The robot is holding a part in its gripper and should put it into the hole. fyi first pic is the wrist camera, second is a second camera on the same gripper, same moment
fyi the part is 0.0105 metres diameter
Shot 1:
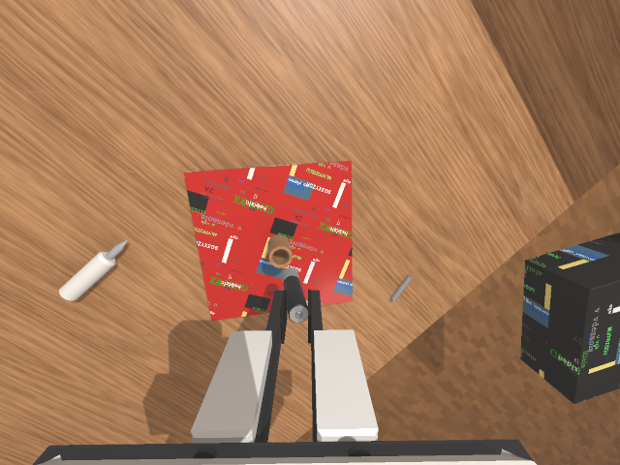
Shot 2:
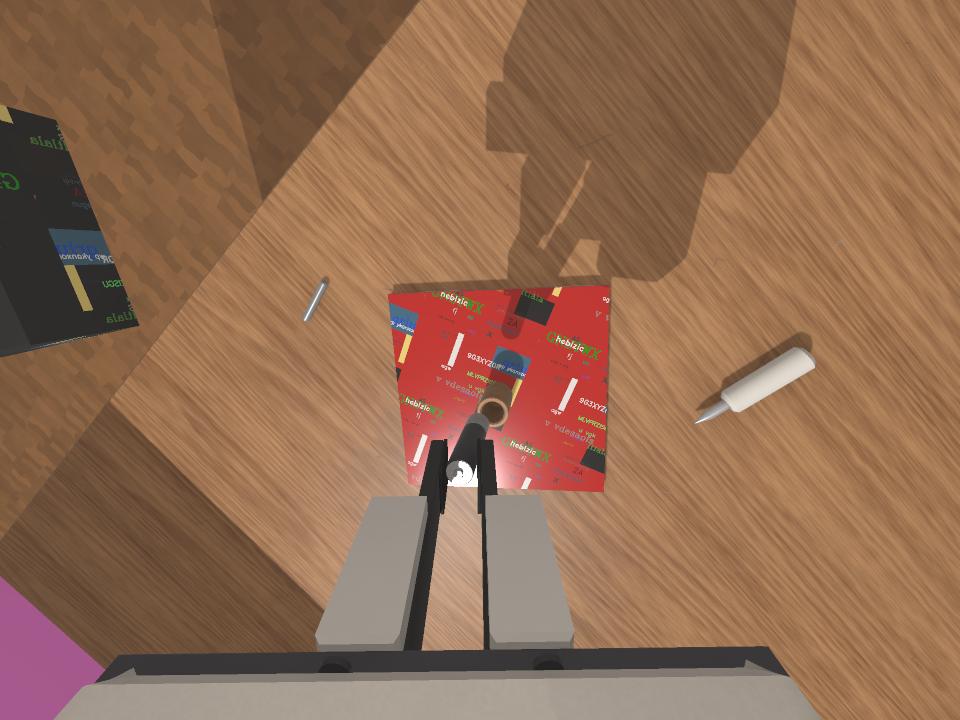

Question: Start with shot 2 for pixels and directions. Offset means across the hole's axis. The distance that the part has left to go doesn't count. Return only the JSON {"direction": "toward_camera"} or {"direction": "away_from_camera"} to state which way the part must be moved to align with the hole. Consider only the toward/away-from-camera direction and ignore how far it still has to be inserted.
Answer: {"direction": "away_from_camera"}
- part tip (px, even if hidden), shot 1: (289, 275)
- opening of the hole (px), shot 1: (280, 257)
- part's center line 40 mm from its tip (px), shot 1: (297, 309)
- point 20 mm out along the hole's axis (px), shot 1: (283, 269)
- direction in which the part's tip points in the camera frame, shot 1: [-0.17, -0.31, 0.94]
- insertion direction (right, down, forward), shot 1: [-0.17, -0.31, 0.94]
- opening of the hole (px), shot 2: (492, 412)
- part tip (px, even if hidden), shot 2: (478, 423)
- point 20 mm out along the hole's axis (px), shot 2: (487, 429)
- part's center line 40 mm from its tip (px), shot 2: (461, 467)
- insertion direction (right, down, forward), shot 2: [0.15, -0.25, 0.96]
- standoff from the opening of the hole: 21 mm
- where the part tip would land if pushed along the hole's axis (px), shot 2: (484, 406)
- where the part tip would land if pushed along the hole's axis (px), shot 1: (286, 261)
